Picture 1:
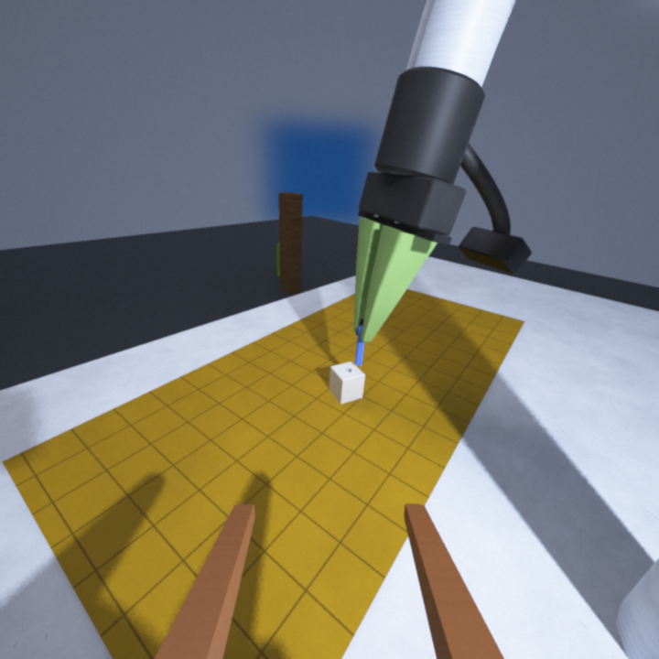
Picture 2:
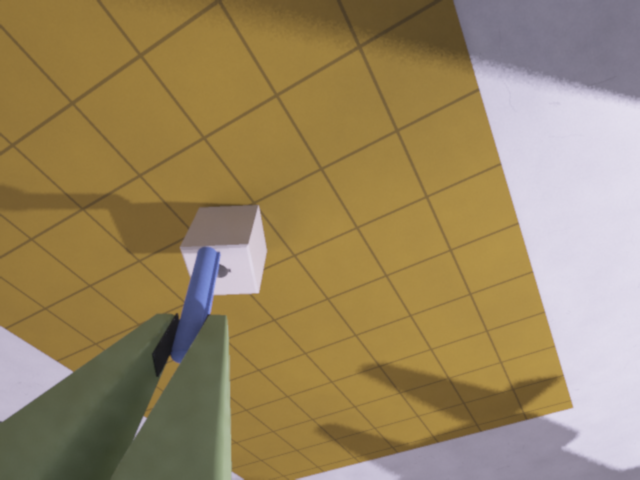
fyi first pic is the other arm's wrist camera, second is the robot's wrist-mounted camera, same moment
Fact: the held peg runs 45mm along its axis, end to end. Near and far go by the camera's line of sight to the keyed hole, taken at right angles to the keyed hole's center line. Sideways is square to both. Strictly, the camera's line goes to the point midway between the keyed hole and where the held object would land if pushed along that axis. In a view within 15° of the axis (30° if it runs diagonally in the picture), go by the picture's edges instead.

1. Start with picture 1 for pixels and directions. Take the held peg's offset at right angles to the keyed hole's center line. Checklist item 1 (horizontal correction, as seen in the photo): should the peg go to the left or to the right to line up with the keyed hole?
Left

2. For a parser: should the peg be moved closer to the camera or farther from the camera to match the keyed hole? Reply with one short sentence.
It should be moved closer to the camera.

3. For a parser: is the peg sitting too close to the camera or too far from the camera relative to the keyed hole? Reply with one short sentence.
It is too far from the camera.

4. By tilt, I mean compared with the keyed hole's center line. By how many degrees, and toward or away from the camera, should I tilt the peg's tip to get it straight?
6 degrees, toward the camera.

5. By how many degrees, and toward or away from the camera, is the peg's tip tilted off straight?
6 degrees, away from the camera.
